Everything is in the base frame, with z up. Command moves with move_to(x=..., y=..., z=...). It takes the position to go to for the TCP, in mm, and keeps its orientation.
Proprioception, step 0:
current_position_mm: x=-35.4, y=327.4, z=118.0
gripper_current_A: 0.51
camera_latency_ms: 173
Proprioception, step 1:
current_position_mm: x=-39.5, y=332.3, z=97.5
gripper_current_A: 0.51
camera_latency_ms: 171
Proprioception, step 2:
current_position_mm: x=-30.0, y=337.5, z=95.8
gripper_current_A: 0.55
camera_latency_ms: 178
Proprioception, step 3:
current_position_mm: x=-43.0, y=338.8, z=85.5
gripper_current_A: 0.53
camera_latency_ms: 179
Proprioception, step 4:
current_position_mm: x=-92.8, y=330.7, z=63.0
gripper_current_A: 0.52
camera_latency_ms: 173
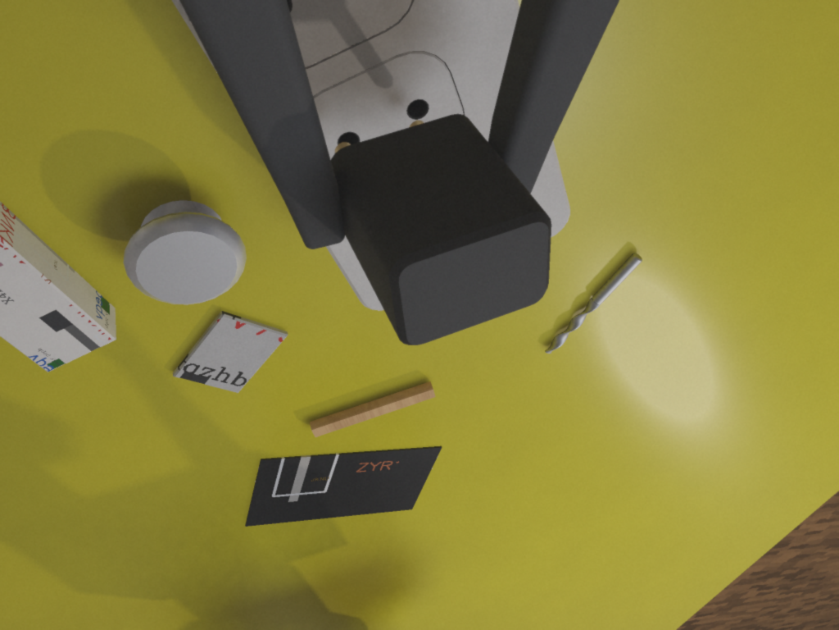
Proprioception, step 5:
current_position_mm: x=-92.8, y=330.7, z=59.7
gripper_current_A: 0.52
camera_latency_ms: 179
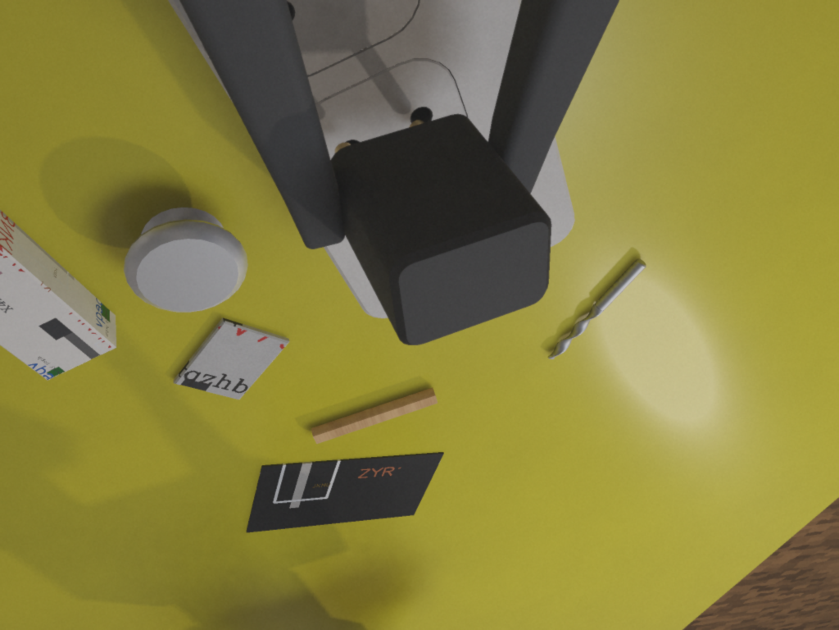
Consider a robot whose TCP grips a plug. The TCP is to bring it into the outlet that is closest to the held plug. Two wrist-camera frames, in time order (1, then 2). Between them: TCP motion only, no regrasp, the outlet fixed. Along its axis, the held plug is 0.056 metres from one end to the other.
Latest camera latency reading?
179 ms
